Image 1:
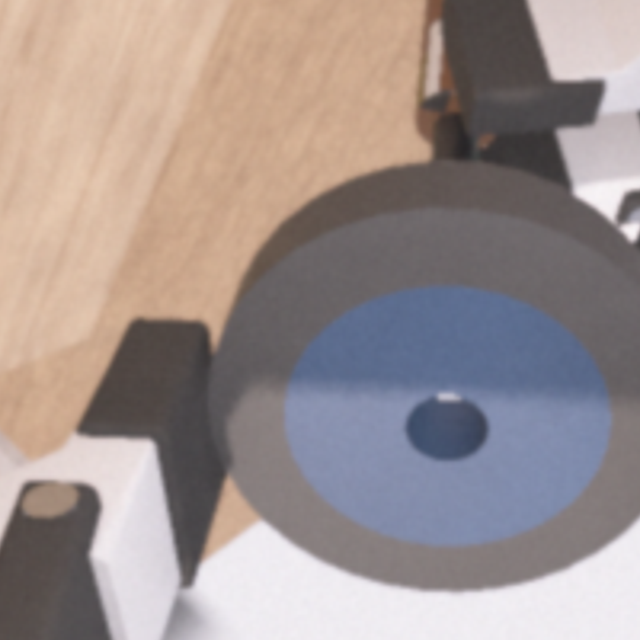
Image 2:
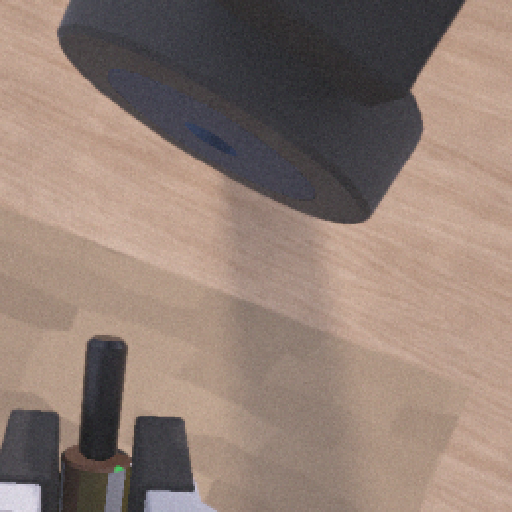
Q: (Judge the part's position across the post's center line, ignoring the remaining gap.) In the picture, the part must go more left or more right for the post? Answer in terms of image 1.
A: More left
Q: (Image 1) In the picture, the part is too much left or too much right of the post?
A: Too much right
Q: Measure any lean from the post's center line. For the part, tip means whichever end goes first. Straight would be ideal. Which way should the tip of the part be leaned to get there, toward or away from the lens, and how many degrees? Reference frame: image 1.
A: Toward the lens, 23°
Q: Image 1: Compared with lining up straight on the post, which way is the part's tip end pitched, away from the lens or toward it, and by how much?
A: Away from the lens, 23°
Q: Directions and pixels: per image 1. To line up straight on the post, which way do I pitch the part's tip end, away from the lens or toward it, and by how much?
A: Toward the lens, 23°
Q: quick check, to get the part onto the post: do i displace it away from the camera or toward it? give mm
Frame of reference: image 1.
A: away from the camera, 13.1 mm
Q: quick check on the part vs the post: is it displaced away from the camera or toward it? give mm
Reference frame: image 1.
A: toward the camera, 13.1 mm
